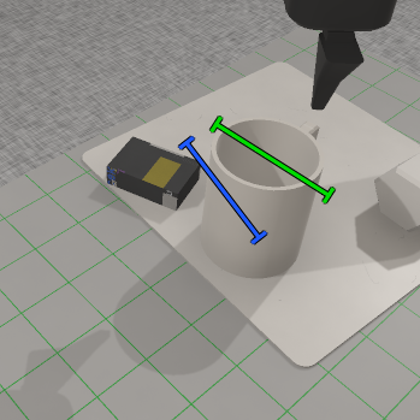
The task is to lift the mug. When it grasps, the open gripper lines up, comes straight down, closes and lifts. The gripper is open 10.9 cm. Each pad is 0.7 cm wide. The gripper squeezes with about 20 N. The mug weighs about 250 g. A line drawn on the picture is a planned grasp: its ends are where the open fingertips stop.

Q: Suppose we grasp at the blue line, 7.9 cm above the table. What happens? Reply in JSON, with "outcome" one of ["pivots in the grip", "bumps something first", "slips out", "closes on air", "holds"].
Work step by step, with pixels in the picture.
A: Open fingertips: (186, 142) and (259, 237)
Way in: clear.
The fingers overlap it by 1.9 cm from their tips.
They meet a corner or a slope.
That's too steep for friction to hold.
Answer: {"outcome": "slips out"}
